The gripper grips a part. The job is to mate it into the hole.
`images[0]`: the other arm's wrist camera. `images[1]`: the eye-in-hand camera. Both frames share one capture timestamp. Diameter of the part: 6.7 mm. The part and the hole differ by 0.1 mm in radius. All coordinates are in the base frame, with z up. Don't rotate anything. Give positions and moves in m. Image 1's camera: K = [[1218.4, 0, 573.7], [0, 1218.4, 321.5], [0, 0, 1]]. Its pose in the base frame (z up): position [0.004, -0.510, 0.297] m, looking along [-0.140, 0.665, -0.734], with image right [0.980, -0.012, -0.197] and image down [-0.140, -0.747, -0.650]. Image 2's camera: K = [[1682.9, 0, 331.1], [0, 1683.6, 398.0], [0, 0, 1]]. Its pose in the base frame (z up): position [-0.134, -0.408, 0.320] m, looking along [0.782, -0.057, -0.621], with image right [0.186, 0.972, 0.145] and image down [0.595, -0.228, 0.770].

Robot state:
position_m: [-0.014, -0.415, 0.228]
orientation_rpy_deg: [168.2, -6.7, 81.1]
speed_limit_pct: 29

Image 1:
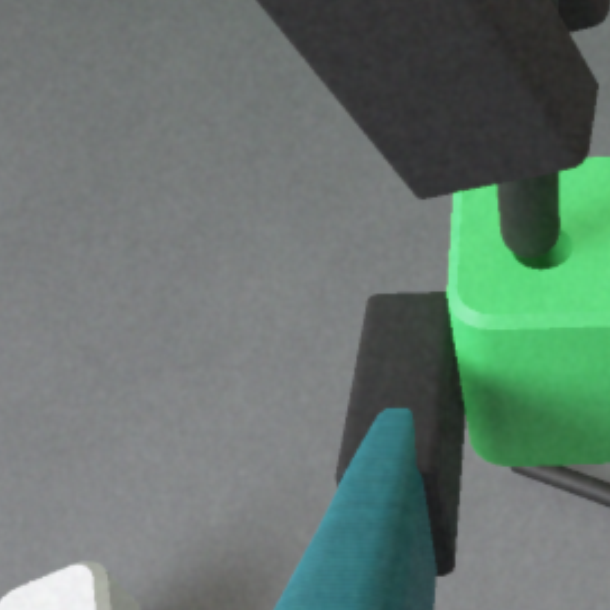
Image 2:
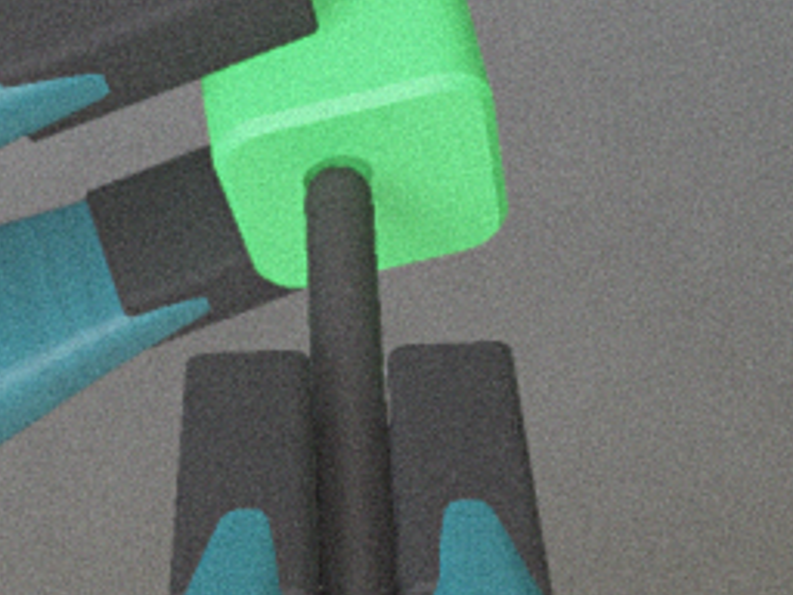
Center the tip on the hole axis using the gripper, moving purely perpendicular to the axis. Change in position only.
[0.001, 0.000, 0.000]
